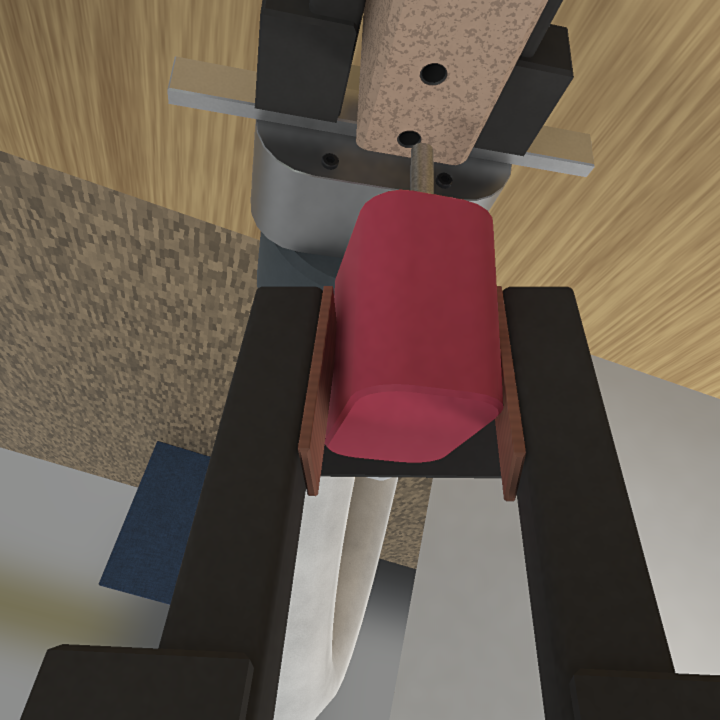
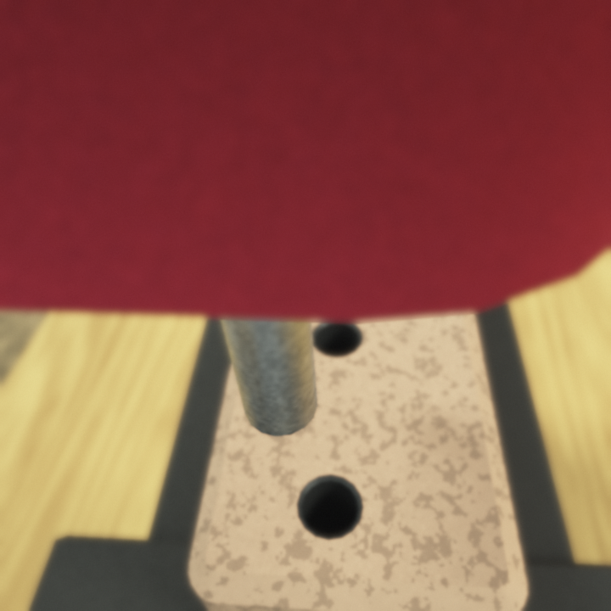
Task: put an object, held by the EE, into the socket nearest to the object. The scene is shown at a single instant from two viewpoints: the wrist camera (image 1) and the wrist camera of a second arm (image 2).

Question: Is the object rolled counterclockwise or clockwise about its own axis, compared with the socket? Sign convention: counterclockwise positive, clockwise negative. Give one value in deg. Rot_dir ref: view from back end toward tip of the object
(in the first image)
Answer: -1

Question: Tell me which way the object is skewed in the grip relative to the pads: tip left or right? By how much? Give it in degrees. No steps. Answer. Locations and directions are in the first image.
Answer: 0°

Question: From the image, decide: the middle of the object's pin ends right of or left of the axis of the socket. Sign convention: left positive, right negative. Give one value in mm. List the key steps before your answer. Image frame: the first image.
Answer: Tip at (408, 179), socket at (420, 108)
Gap along the axis ≈ 18.4 mm
Pushed straight in, it lands at (409, 114)
Its miss has a component of 11.5 px left
Scale that way ≈ 4.54 px/mm
Offset = 11.5 / 4.54 = 2.5 mm
So: 2.5

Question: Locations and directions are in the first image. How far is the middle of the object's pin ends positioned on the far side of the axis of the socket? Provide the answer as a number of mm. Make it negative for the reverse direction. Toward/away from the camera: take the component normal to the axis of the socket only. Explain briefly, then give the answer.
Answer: The first image: tip at (408, 179), socket at (420, 108)
The second image: tip at (298, 294), socket at (333, 411)
Let g be the gap along the axis, d the offset away from the first image's camera, and s the offset to the right in the first image
s ≈ -2.5 mm
In the first image it looks 13.8 mm out along the axis: 0.7 g + 0.72 d + 0.01 s = 13.8
In the second image it looks 8.2 mm out along the axis: 0.54 g - 0.83 d + 0.17 s = 8.2
Solving: g = 18.2 mm, d = 1.5 mm
So: 1.5

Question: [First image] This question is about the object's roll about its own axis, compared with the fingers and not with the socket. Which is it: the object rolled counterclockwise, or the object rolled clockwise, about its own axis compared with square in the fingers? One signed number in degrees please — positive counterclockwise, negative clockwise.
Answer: -16

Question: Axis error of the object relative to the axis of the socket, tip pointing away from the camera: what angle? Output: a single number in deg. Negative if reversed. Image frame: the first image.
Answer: 0
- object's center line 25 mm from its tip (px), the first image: (407, 282)
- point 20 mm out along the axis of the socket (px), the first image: (420, 181)
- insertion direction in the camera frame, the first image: [0.04, -0.91, 0.42]
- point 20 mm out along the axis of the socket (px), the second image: (327, 259)
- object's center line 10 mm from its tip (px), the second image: (286, 175)
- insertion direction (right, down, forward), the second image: [0.06, 0.70, 0.72]
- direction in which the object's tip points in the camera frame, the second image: [0.06, 0.70, 0.72]
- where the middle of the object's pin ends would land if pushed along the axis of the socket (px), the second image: (311, 428)
